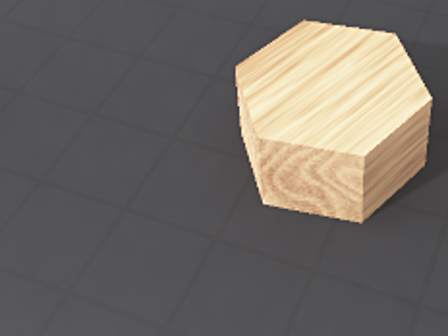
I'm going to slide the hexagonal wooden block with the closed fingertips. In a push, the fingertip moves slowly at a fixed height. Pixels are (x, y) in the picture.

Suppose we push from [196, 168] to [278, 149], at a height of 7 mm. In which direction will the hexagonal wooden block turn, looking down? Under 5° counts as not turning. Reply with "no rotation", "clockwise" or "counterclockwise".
no rotation
